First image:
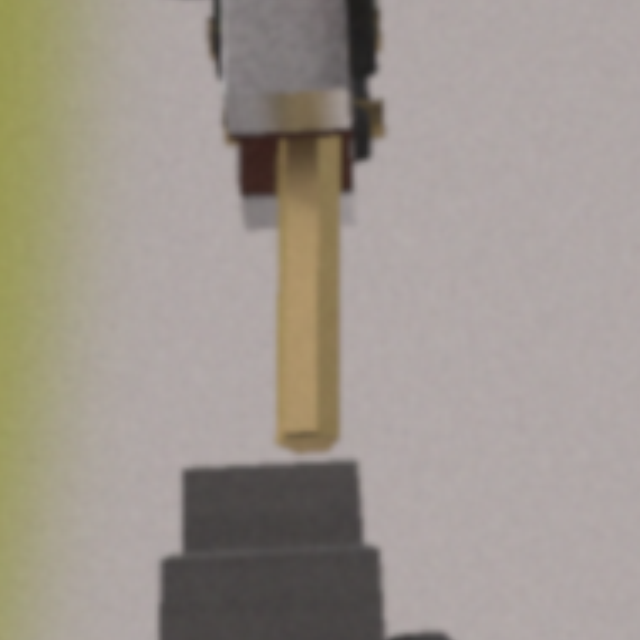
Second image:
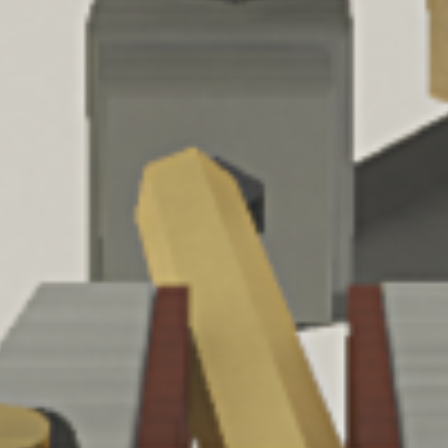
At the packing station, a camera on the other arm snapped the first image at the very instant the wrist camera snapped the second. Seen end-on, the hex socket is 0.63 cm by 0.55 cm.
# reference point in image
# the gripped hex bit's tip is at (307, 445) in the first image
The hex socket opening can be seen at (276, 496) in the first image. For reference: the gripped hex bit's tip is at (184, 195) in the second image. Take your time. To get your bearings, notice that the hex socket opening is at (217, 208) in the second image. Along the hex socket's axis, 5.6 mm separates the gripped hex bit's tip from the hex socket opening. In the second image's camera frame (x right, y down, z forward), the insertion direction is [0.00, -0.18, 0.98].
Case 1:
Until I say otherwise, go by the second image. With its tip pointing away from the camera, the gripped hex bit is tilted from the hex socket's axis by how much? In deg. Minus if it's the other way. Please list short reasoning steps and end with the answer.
If it were straight, the gripped hex bit would be seen about 19° from end-on
It's seen about 17° from end-on
Its back end leans 19 - 17 = 2° toward the camera, so its tip points away from the camera
=> 2
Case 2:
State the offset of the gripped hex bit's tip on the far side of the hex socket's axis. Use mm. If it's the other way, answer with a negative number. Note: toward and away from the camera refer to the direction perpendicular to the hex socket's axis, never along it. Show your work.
The second image: tip at (184, 195), hex socket at (217, 208)
The first image: tip at (307, 445), hex socket at (276, 496)
Let g be the gap along the axis, d the offset away from the second image's camera, and s the offset to the right in the second image
s ≈ -1.9 mm
In the second image it looks -0.6 mm out along the axis: 0.33 g + 0.94 d + 0.02 s = -0.6
In the first image it looks 4.5 mm out along the axis: 0.91 g - 0.07 d + 0.42 s = 4.5
Solving: g = 5.6 mm, d = -2.6 mm
=> -2.6
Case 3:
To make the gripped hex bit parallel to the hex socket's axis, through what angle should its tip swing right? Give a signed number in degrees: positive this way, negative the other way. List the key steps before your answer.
Tip at (184, 195)
30 mm back along its center line: (248, 388)
If it were straight, that would be at (162, 414)
The difference has a component of 84.0 px right
At about 22.36 px/mm, that's 84.0 / 22.36 = 3.8 mm
Its back end leans asin(3.8 / 30) = 7° that way, so its tip points left
=> 7
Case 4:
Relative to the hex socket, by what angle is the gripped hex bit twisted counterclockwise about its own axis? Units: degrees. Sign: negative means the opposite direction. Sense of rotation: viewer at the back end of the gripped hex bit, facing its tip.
-11
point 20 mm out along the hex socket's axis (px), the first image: (273, 298)
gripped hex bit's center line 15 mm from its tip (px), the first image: (308, 290)
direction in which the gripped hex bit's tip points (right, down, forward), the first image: [0.01, 0.94, -0.33]
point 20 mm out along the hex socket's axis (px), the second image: (208, 337)
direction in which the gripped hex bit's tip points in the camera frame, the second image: [-0.13, -0.14, 0.98]
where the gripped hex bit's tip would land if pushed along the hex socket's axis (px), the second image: (187, 164)
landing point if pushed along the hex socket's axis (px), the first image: (309, 502)
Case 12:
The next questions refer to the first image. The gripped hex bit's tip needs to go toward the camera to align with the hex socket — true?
yes
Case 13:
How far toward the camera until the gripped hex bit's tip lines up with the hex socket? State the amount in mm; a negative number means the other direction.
1.5
